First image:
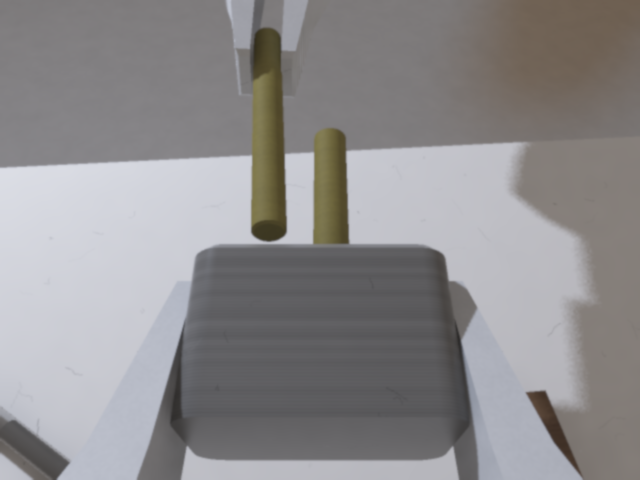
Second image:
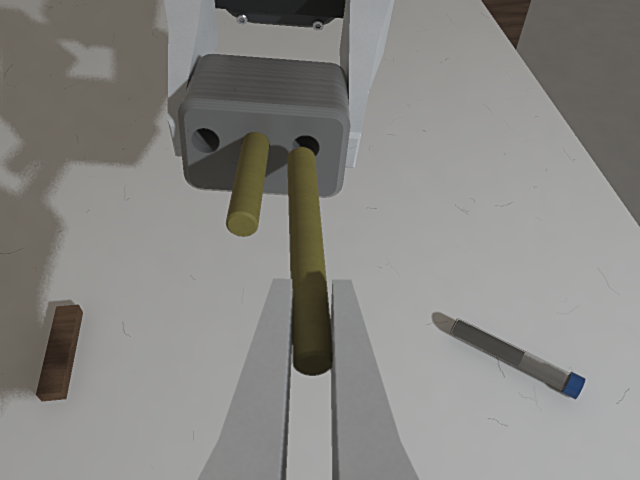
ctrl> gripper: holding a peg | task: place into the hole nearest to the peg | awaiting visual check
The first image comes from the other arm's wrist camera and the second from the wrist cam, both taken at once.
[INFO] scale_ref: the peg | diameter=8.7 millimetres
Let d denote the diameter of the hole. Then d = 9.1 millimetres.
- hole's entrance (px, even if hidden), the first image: [262, 270]
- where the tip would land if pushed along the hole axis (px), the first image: [266, 266]
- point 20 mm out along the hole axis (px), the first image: [266, 201]
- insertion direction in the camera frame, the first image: [0.00, 0.83, -0.55]
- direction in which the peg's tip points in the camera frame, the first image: [0.06, 0.82, -0.57]

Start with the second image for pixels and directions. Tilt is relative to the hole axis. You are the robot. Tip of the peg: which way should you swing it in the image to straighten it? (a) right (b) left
a

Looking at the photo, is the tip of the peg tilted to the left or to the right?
To the left.
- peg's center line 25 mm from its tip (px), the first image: [268, 156]
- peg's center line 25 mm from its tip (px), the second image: [304, 208]
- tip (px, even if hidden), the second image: [301, 157]
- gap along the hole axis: 9 mm
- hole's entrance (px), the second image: [305, 147]

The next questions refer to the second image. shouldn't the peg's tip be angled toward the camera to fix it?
no

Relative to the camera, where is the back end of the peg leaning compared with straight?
Away from the camera
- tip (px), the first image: [269, 232]

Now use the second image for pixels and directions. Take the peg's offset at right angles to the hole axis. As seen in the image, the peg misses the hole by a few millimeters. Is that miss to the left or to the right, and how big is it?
To the left, 1 mm

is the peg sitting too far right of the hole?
no

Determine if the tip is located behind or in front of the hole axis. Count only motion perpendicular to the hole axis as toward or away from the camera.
in front

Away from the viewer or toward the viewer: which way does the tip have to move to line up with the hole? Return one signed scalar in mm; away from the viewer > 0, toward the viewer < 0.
2
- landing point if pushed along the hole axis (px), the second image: [301, 142]
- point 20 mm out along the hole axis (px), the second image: [304, 182]

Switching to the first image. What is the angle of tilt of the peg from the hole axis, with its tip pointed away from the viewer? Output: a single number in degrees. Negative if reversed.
-2

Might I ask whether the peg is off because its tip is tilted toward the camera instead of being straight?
Yes
